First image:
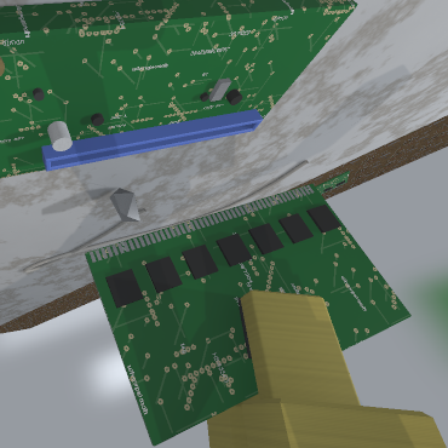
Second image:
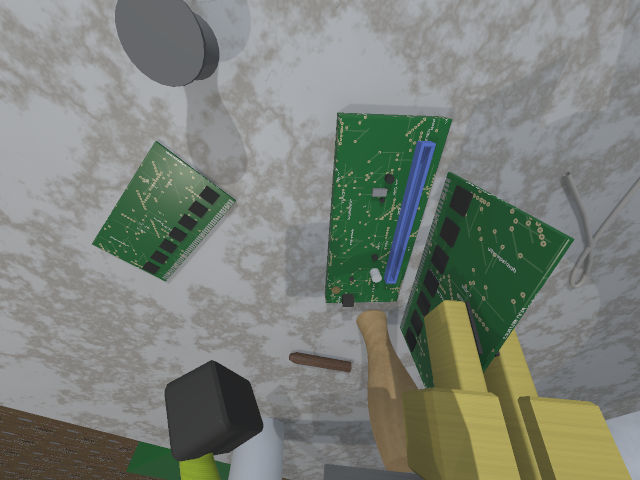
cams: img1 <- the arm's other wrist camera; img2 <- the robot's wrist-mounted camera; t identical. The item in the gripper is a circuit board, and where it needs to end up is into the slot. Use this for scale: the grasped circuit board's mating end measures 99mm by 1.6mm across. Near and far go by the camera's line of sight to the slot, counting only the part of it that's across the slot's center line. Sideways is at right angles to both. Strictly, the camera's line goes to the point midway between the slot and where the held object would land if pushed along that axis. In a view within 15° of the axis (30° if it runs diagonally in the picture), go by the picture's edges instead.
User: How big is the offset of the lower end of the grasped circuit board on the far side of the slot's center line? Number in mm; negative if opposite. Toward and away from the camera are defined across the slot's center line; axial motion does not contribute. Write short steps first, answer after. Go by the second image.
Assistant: The second image: leading end at (420, 264), slot at (406, 226)
The first image: leading end at (210, 215), slot at (162, 144)
Let g be the gap along the axis, d the offset away from the second image's camera, and s the offset to the right in the second image
s ≈ -5.9 mm
In the second image it looks 20.9 mm out along the axis: 0.61 g + 0.79 d + 0.02 s = 20.9
In the first image it looks 31.5 mm out along the axis: 0.86 g + 0.06 d + 0.51 s = 31.5
Solving: g = 40.4 mm, d = -4.6 mm
Final answer: -4.6
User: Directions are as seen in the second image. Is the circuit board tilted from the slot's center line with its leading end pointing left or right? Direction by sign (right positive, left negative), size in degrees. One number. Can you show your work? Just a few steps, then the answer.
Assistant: Leading end at (420, 264)
50 mm back along its center line: (478, 349)
If it were straight, that would be at (476, 352)
The difference has a component of 3.8 px right
At about 2.95 px/mm, that's 3.8 / 2.95 = 1.3 mm
Its back end leans asin(1.3 / 50) = 1° that way, so its leading end points left
Final answer: -1
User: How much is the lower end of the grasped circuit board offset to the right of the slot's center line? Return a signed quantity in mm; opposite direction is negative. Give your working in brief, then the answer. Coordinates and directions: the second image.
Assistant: Leading end at (420, 264), slot at (406, 226)
Gap along the axis ≈ 40.4 mm
Pushed straight in, it lands at (395, 226)
Its miss has a component of 9.2 px left
Scale that way ≈ 1.56 px/mm
Offset = 9.2 / 1.56 = 5.9 mm
Final answer: -5.9
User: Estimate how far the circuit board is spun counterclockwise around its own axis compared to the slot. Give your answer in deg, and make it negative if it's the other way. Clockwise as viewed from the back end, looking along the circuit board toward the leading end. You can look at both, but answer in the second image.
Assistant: 0
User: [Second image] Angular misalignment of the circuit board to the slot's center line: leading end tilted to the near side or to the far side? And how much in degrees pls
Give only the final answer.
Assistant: 1° to the far side
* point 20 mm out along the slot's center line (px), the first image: (180, 180)
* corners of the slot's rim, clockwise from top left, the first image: (51, 162), (256, 123), (252, 129), (52, 168)
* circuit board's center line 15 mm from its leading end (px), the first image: (230, 251)
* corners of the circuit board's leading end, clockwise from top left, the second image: (445, 177), (449, 178), (402, 324), (400, 324)
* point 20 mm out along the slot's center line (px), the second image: (418, 242)
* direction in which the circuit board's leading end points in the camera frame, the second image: [-0.07, -0.52, 0.85]
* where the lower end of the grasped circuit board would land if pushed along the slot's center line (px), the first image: (167, 132)
